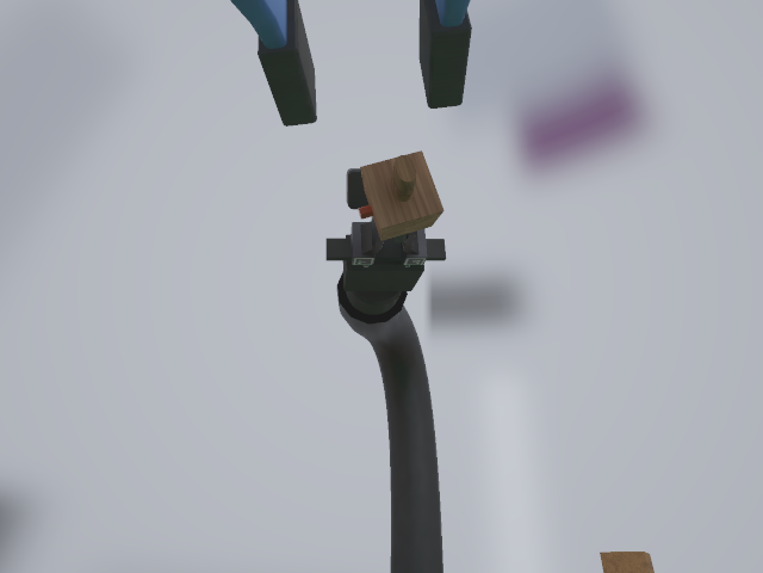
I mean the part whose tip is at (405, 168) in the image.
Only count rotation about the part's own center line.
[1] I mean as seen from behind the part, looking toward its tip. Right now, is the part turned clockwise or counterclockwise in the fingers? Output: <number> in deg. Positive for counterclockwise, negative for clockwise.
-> -15.4
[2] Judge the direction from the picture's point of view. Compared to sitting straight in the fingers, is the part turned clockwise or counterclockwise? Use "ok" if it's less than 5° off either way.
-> Counterclockwise
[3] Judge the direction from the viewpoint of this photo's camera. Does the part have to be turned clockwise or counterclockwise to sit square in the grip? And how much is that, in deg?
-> Clockwise, 15.4°
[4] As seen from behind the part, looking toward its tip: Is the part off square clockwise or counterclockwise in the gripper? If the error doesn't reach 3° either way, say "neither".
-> Clockwise
